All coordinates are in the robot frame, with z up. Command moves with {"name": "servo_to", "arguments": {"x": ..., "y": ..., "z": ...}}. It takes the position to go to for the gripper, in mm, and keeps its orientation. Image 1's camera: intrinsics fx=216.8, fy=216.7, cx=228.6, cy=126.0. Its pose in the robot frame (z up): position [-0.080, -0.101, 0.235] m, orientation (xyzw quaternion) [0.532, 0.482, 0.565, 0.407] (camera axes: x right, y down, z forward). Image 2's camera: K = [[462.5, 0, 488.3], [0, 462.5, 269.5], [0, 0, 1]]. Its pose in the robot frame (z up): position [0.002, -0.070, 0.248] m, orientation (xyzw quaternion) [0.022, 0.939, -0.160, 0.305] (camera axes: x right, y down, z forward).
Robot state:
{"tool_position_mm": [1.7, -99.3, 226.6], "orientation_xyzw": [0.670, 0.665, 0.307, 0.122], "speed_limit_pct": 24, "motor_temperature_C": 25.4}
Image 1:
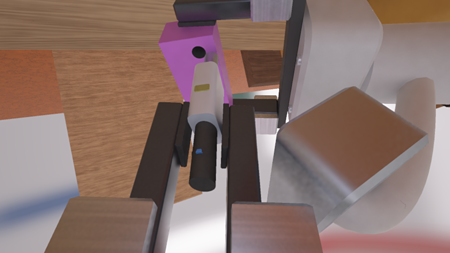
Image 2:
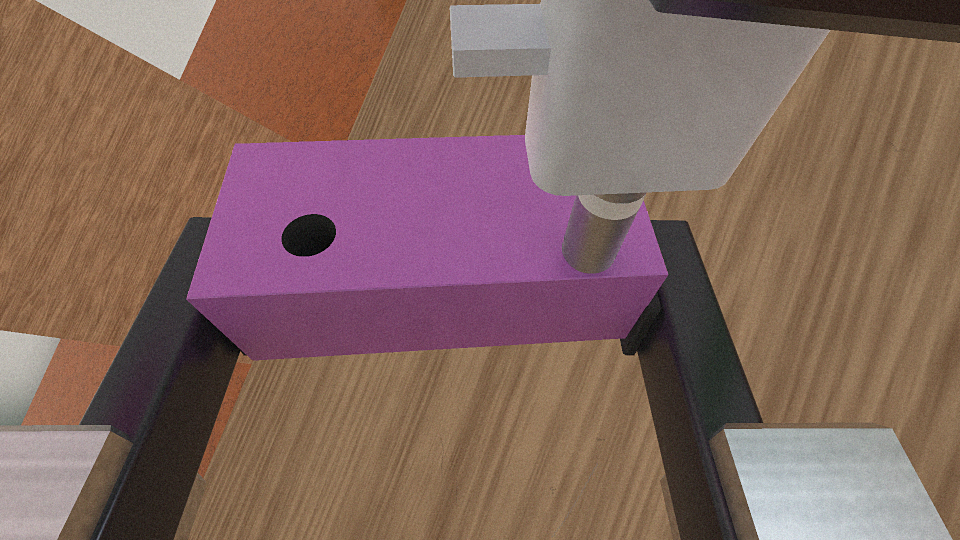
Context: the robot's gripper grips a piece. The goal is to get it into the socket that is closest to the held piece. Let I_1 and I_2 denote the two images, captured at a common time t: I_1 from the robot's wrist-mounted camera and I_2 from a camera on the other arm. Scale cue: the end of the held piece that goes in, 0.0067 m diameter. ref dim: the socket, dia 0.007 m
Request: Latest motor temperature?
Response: 25.4 C
